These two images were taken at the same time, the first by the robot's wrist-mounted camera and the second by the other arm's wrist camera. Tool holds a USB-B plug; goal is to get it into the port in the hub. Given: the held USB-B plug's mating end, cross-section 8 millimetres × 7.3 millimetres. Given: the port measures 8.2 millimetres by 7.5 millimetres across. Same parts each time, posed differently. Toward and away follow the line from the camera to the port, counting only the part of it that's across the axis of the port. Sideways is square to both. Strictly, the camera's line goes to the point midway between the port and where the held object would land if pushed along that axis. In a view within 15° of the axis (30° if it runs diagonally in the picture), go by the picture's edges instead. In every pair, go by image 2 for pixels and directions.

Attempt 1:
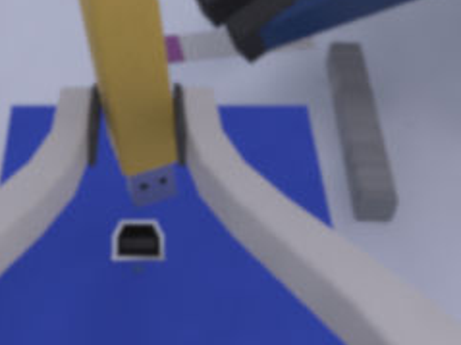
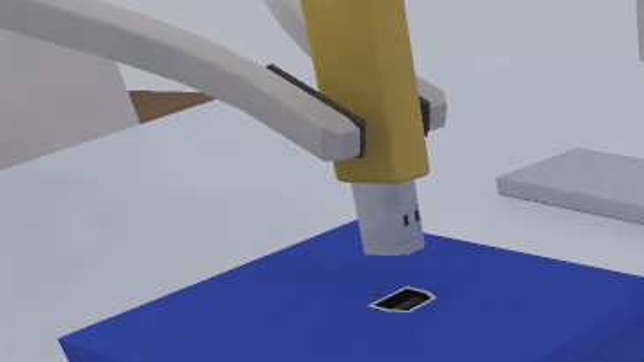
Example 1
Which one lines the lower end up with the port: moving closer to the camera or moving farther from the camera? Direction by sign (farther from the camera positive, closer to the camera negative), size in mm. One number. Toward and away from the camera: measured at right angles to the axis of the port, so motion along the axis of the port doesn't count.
+4

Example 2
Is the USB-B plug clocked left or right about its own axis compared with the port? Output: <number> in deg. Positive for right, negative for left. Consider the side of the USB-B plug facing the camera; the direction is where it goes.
+16

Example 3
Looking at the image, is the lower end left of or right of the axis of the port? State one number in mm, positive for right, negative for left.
+1
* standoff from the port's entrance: 11 mm

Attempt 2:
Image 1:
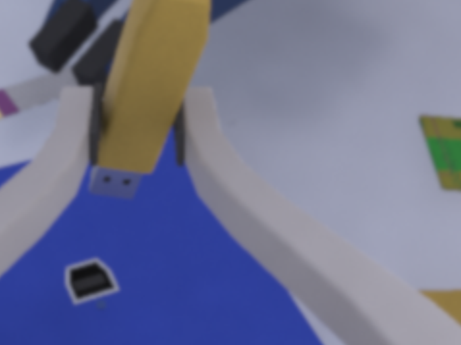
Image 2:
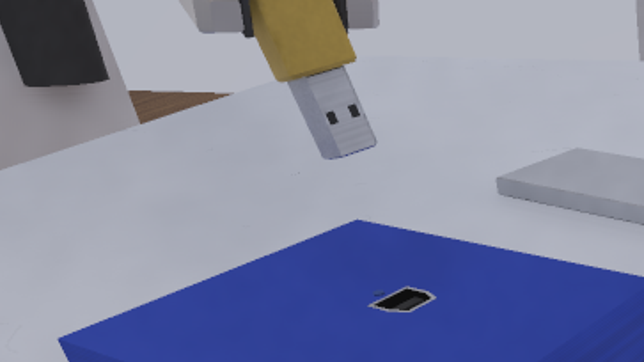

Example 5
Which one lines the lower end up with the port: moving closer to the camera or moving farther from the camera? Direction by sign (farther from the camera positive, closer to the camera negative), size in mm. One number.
+3

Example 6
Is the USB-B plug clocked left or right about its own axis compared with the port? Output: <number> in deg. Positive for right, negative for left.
-23

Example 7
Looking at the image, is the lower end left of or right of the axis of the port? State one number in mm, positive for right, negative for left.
-2
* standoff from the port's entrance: 27 mm

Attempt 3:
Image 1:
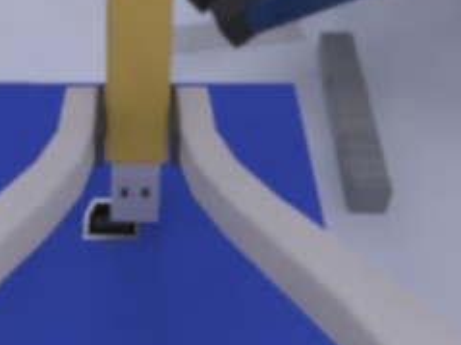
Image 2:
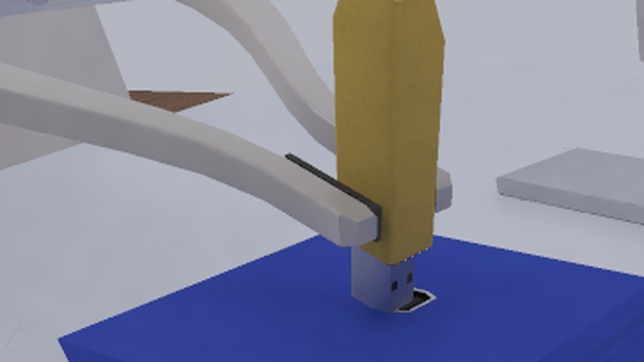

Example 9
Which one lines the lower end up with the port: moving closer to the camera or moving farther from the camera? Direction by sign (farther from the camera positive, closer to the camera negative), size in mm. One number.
+2

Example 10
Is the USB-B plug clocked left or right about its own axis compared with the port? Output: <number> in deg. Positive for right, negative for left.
0

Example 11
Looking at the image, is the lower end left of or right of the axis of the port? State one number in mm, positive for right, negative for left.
-3
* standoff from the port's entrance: 2 mm
